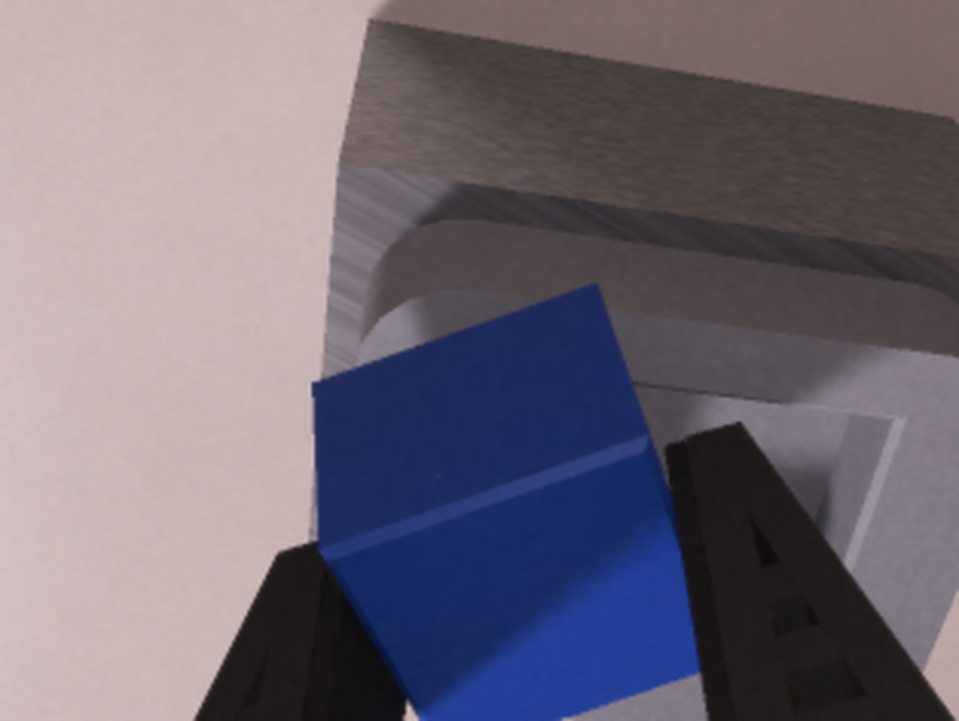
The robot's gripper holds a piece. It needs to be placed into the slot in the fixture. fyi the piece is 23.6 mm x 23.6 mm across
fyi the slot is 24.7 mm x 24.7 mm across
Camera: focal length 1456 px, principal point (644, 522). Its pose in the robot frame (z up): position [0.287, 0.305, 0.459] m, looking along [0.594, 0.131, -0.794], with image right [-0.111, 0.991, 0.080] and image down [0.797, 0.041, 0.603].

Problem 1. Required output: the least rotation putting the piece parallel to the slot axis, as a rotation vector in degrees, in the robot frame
[7, -1, 0]
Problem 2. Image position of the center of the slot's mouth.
(728, 519)
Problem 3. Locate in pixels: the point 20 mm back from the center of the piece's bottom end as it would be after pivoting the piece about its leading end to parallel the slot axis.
(503, 594)
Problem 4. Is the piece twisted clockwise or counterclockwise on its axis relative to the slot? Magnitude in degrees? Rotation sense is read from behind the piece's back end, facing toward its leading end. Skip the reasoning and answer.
Counterclockwise, 27.3°
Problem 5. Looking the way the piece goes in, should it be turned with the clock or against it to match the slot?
With it
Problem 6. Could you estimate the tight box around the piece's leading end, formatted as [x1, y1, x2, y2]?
[323, 287, 662, 575]
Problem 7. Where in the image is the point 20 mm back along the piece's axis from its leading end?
(536, 599)
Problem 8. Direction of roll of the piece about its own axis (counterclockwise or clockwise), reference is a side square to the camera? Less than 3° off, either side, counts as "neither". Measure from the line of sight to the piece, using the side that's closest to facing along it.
Counterclockwise
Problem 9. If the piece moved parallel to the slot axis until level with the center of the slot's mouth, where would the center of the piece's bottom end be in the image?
(502, 416)
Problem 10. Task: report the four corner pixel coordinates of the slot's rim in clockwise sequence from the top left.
(621, 388), (896, 423), (821, 632), (573, 607)
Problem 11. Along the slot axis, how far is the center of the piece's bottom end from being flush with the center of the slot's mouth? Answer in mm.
3.8 mm
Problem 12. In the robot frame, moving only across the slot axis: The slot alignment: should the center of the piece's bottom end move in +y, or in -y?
+y
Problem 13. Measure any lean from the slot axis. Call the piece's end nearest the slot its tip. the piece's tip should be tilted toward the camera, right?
no
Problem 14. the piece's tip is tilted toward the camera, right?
yes
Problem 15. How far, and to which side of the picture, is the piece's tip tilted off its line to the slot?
6.6° to the left
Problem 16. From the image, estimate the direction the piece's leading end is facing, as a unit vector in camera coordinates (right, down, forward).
[-0.20, -0.62, 0.76]
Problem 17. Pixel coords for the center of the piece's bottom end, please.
(502, 440)
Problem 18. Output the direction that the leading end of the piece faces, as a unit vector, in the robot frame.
[-0.02, -0.12, -0.99]
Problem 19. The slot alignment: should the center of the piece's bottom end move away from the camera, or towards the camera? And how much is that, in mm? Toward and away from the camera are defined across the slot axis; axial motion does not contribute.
Away, 13.9 mm
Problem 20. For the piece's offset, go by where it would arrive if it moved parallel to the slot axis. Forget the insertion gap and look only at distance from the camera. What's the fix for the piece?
Move it away from the camera.
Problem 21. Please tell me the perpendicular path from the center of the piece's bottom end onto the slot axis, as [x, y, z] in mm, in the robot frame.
[9.9, 21.2, 0.0]
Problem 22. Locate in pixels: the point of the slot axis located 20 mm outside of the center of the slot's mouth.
(759, 668)
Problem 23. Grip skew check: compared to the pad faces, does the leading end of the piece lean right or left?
Left
